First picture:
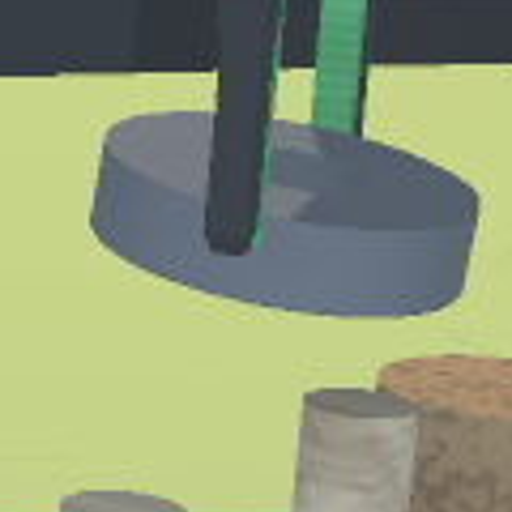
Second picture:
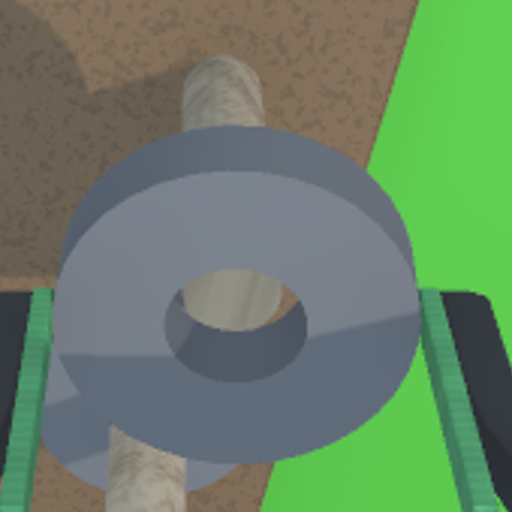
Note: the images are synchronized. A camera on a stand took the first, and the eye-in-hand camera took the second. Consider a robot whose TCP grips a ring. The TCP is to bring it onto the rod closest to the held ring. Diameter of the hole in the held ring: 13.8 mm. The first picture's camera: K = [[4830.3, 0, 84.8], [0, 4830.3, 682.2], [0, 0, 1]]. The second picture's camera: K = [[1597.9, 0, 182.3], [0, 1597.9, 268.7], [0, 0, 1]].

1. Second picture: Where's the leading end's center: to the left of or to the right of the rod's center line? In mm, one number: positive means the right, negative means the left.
0.5
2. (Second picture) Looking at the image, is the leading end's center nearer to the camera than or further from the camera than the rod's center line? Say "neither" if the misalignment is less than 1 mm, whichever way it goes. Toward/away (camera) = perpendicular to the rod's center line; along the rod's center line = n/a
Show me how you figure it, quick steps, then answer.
The second picture: leading end at x=236, y=276, rod at x=232, y=292
The first picture: leading end at x=276, y=255, rod at x=361, y=403
Let g be the gap along the axis, d the offset away from the second picture's camera, and s the offset to the right in the second picture
s ≈ 0.5 mm
In the second picture it looks -1.6 mm out along the axis: 0.51 g + 0.86 d = -1.6
In the first picture it looks 12.8 mm out along the axis: 0.97 g - 0.03 d + 0.24 s = 12.8
Solving: g = 12.8 mm, d = -9.4 mm
Answer: Nearer
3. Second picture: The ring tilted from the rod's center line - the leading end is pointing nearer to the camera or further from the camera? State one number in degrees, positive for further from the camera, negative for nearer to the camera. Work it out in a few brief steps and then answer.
Leading end at x=236, y=276
10 mm back along its center line: x=235, y=337
If it were straight, that would be at x=239, y=329
The difference has a component of 8.6 px further from the camera
At about 8.92 px/mm, that's 8.6 / 8.92 = 1.0 mm
Its rear end leans asin(1.0 / 10) = 6° that way, so its leading end points nearer to the camera
Answer: -6
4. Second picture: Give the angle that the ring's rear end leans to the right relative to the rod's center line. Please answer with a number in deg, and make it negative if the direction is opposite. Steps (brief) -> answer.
Leading end at x=236, y=276
10 mm back along its center line: x=235, y=337
If it were straight, that would be at x=239, y=329
The difference has a component of 4.4 px to the left
At about 10.52 px/mm, that's 4.4 / 10.52 = 0.4 mm
Its rear end leans asin(0.4 / 10) = 2° that way, so its leading end points to the right
Answer: -2
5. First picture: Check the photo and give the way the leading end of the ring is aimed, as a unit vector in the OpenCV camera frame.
[-0.17, 0.92, 0.36]
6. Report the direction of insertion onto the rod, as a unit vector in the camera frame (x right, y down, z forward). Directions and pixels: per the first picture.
[-0.08, 0.95, 0.31]
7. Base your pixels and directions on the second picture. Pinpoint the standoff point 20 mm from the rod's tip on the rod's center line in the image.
x=237, y=394
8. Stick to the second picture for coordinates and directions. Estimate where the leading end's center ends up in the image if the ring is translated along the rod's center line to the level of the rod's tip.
x=232, y=216
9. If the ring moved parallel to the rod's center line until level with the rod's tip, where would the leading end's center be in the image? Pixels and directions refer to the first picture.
x=263, y=388
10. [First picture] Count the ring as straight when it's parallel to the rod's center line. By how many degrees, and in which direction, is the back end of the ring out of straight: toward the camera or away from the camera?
3°, toward the camera
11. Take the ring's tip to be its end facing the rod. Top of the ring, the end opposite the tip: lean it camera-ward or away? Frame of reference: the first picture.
Away
